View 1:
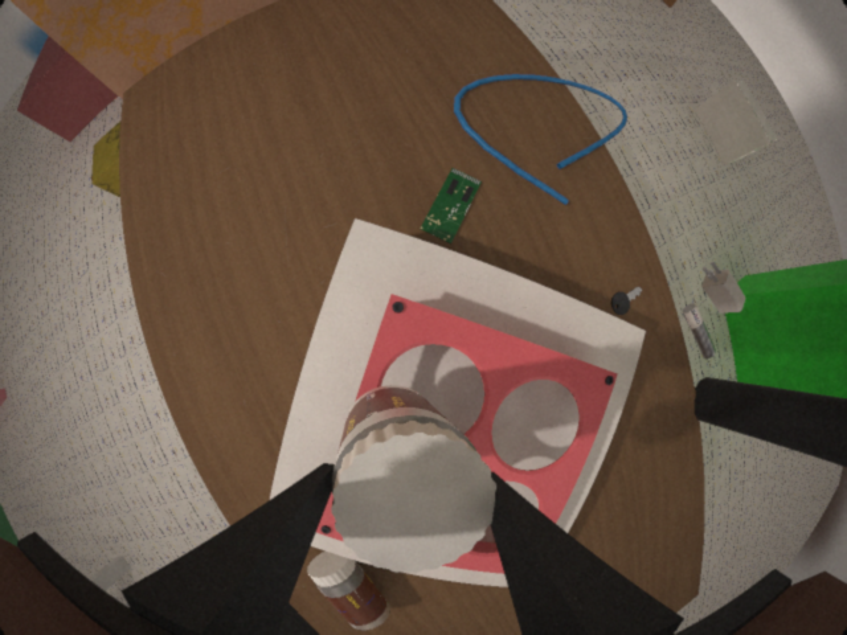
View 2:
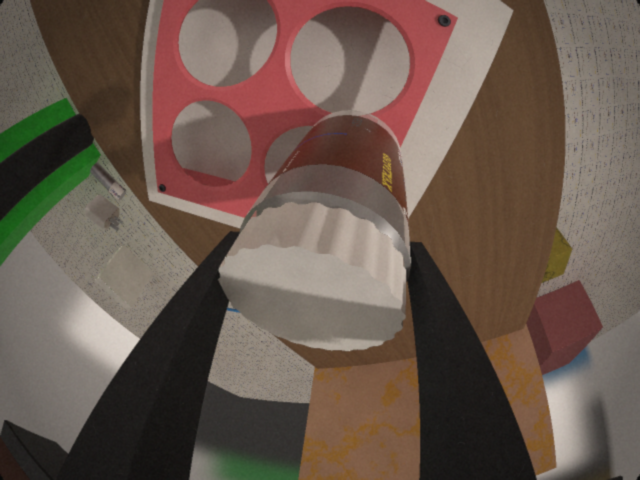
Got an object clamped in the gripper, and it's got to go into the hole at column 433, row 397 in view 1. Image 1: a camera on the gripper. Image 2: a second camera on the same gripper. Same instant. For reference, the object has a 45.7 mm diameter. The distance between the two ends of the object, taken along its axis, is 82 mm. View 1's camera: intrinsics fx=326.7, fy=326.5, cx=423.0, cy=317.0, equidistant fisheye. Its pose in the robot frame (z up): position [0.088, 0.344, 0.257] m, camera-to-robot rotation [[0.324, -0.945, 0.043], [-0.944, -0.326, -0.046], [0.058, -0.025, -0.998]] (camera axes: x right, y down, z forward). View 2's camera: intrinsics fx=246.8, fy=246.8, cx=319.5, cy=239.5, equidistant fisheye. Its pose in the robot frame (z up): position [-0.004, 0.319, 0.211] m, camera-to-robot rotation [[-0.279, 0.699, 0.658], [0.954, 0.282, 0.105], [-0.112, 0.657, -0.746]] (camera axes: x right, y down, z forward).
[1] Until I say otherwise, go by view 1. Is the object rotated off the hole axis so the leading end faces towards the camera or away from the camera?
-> Away
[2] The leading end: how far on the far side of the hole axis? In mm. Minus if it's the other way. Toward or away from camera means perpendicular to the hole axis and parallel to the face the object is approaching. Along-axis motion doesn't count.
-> 12.9
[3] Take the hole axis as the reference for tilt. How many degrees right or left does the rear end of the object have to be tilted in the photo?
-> 7° left.
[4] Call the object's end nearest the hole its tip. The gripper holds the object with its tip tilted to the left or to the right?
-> The tip is tilted to the left.
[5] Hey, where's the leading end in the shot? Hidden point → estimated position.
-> (391, 430)
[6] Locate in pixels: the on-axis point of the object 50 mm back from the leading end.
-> (403, 466)
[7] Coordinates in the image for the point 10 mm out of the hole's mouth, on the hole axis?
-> (435, 401)
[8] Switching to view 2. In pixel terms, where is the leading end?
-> (352, 155)
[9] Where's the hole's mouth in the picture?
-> (311, 175)
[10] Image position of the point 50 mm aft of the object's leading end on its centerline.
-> (333, 222)
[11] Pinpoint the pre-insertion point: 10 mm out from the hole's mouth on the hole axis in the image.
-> (309, 183)
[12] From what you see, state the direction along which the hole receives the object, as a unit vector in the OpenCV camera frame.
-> [0.11, -0.66, 0.75]
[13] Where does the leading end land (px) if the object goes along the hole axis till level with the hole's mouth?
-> (352, 149)
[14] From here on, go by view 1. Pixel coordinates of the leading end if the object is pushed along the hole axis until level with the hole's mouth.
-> (392, 425)
